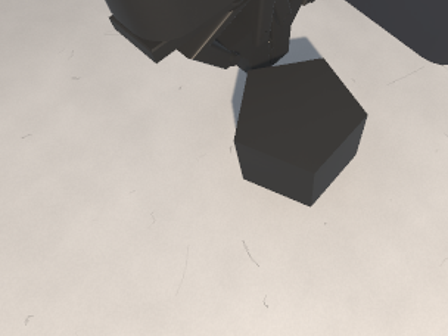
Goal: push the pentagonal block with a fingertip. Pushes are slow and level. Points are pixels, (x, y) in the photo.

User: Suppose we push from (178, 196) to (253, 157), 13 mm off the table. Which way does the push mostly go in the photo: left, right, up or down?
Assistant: right

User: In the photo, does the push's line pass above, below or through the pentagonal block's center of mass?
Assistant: Through it

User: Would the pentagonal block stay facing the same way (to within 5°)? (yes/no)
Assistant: yes
